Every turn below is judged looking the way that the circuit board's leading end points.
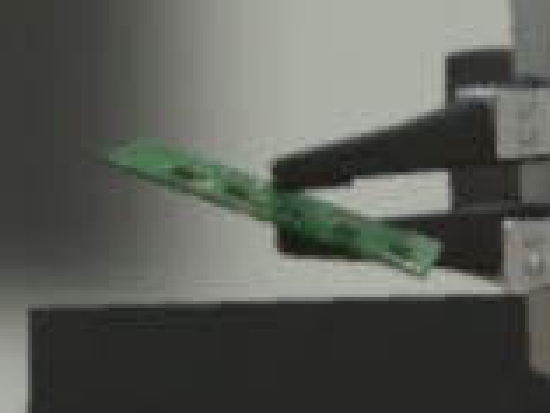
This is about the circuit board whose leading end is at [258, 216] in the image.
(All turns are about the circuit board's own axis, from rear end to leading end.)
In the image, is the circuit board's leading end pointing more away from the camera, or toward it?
toward
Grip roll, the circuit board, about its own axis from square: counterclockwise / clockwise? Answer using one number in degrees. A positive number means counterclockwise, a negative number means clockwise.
22
